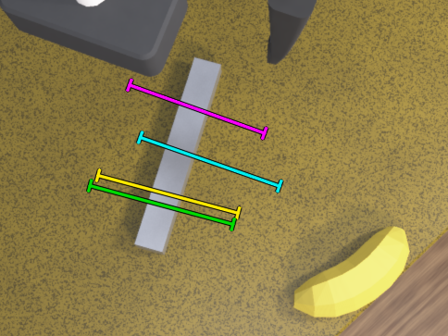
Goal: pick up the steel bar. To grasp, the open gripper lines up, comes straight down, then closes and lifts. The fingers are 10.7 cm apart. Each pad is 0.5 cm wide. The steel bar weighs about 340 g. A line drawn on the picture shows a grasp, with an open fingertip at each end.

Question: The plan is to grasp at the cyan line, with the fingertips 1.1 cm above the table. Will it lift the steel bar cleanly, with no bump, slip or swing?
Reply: Yes
